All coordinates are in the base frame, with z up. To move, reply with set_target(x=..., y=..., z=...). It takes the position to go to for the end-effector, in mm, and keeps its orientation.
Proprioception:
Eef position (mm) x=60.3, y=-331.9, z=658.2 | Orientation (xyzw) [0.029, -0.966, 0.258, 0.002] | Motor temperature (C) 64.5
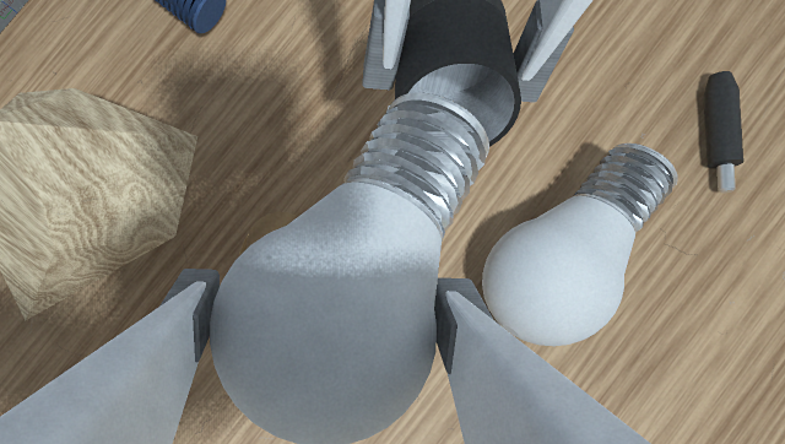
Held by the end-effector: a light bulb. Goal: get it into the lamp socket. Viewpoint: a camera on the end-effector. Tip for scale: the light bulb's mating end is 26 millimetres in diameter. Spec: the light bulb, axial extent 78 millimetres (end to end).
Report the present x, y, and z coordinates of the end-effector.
x=60.3, y=-331.9, z=658.2
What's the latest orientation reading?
[0.029, -0.966, 0.258, 0.002]
